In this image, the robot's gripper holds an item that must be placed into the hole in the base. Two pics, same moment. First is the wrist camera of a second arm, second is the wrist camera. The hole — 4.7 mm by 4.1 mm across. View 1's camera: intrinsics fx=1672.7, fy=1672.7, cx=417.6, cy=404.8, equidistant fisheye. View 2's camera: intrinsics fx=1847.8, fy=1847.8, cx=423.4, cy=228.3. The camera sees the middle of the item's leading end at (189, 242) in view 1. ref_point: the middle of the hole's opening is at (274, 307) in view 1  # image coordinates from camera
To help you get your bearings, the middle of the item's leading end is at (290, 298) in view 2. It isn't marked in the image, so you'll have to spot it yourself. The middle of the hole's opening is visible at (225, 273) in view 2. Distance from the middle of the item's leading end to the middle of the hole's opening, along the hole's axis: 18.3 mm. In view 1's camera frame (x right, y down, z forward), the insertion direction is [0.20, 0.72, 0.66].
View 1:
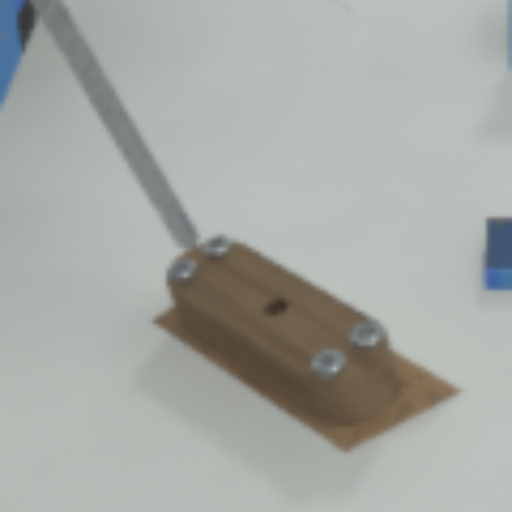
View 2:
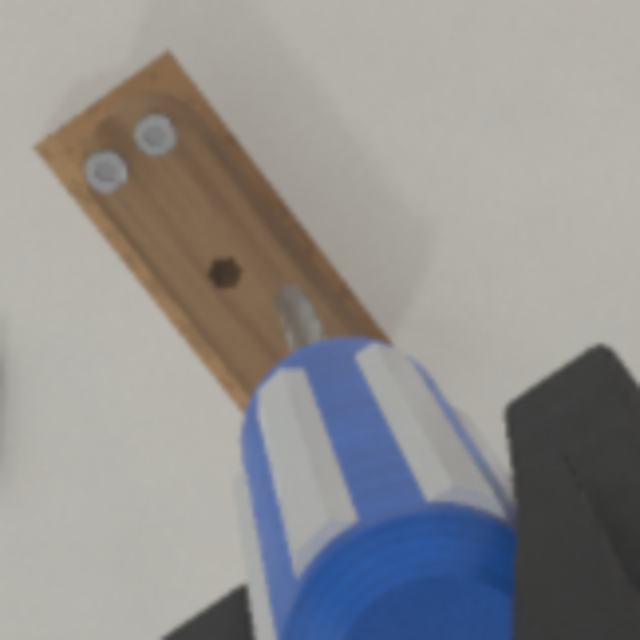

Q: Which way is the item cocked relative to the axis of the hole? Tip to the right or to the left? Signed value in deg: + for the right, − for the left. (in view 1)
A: +9
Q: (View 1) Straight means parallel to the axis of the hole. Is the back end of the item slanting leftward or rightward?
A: It slants leftward.
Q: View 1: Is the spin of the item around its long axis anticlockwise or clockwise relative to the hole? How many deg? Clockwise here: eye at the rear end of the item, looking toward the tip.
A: Hard to tell from this view: somewhere between 22° clockwise and 9° anticlockwise. I'd look again from closer, or from another side.
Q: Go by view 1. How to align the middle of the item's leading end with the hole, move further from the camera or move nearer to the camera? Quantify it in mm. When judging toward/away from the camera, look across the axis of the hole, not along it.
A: 0 mm
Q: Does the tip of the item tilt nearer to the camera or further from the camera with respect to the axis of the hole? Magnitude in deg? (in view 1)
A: 4° further
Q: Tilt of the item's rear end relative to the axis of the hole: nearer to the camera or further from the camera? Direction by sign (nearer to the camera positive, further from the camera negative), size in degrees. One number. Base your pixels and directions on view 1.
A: +4
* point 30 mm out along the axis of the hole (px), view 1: (228, 163)
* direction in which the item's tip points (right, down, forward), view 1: [0.32, 0.62, 0.71]
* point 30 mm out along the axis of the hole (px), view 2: (199, 342)
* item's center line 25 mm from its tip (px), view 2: (307, 341)
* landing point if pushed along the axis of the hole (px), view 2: (299, 259)
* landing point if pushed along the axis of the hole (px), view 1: (219, 326)
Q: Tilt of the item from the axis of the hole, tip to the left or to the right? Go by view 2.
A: left
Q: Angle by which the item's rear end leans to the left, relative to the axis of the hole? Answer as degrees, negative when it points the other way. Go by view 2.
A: -6
